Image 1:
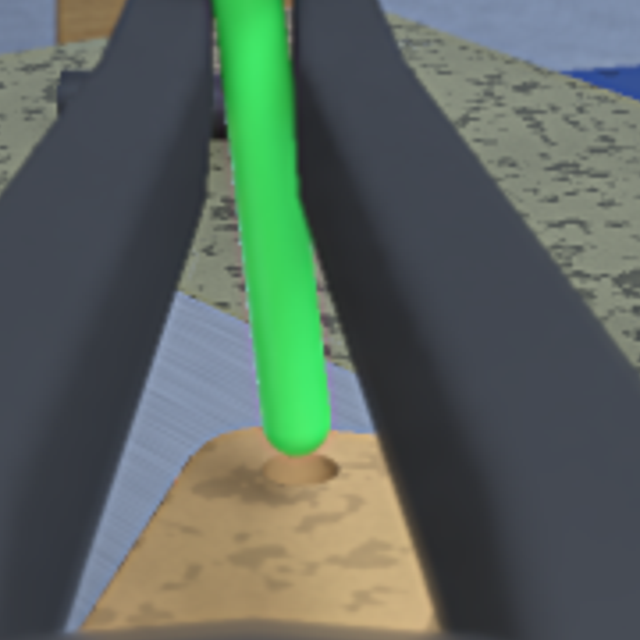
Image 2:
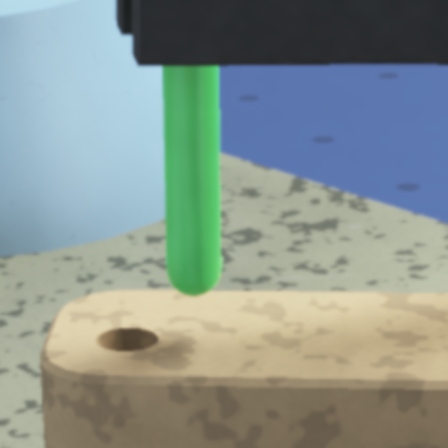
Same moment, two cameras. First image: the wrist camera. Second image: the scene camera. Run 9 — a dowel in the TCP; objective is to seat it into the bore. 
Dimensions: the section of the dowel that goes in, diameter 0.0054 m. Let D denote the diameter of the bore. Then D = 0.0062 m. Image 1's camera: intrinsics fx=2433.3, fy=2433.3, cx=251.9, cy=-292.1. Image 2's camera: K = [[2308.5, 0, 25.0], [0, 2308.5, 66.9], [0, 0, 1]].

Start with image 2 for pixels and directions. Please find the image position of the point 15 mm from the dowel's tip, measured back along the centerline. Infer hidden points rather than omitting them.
(191, 154)
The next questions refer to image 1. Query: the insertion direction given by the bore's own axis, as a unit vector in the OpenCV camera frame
[0.00, 0.99, 0.12]
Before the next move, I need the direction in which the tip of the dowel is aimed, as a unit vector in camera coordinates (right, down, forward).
[0.11, 0.99, 0.12]
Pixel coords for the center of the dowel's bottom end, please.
(300, 453)
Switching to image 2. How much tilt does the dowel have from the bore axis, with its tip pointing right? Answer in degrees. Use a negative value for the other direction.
-1
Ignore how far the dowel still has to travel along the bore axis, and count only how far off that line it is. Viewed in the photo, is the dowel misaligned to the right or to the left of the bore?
Right
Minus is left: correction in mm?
-6.8 mm
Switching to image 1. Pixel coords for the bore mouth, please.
(300, 468)
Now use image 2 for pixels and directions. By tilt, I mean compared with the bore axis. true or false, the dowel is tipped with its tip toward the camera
false
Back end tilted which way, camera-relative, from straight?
Toward the camera.
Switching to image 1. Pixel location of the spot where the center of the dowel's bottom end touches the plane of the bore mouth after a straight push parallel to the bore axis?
(300, 507)
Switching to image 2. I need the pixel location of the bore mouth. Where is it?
(127, 339)
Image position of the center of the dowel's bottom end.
(194, 293)
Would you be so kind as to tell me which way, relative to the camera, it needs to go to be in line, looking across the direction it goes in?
Toward the camera
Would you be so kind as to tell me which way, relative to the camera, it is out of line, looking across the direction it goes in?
Away from the camera
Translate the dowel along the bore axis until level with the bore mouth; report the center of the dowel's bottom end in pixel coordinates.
(195, 334)
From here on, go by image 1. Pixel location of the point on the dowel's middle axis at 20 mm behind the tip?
(271, 202)
